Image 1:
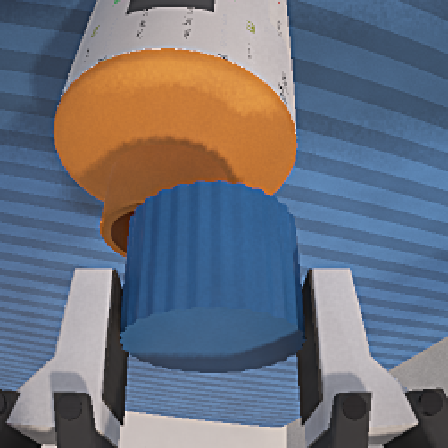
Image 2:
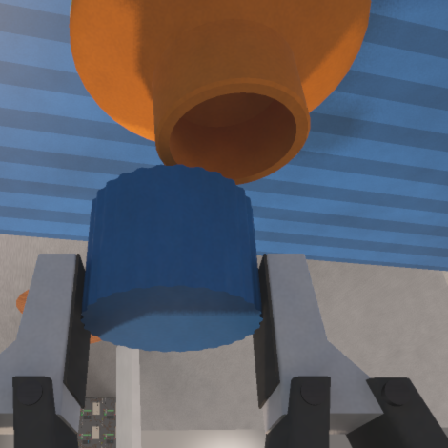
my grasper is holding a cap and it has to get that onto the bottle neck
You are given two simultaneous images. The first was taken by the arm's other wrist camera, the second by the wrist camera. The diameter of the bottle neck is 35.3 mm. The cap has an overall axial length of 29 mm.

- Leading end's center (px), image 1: (212, 232)
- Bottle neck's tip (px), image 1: (162, 238)
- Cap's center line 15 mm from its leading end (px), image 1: (212, 288)
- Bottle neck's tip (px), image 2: (232, 141)
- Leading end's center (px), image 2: (171, 215)
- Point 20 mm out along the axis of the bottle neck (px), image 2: (243, 214)
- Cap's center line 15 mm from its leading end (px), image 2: (171, 269)
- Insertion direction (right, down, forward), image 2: [-0.05, -0.87, 0.50]
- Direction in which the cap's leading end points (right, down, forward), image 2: [0.00, -0.87, 0.49]
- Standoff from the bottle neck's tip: 8 mm
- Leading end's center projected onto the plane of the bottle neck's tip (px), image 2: (169, 189)
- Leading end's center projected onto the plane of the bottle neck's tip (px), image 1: (214, 204)

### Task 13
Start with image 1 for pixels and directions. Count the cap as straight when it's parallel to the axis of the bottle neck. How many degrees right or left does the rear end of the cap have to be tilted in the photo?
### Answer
3° left.

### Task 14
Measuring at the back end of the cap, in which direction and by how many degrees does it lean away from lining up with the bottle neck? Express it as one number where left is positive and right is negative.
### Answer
-3°

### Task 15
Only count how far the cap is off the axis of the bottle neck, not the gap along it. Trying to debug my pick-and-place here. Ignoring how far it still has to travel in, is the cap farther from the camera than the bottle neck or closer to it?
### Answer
Closer
